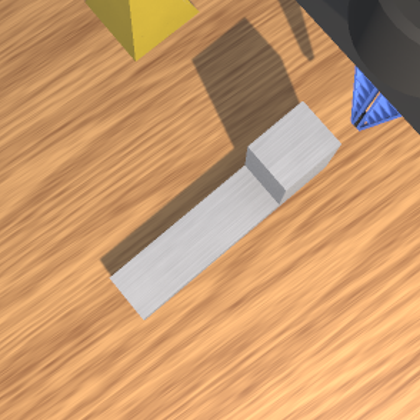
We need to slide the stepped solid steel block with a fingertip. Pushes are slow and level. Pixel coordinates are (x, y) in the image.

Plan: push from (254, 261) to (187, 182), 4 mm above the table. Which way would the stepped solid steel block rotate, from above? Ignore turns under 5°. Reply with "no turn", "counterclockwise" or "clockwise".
clockwise
